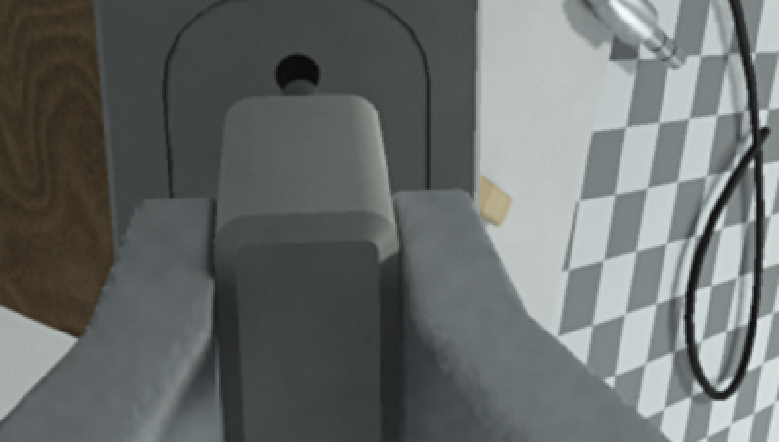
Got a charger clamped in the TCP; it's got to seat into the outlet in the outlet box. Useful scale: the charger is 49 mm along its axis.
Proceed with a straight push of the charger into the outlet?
Yes. It's lined up and straight, so guide it straight in.

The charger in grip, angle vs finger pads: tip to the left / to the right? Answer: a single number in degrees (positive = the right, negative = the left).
0

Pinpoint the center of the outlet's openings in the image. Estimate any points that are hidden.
[299, 149]

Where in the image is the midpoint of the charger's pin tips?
[302, 173]

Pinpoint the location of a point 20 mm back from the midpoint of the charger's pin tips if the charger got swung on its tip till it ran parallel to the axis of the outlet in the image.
[306, 245]

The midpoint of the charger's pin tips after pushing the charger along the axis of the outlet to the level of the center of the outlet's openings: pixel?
[301, 149]
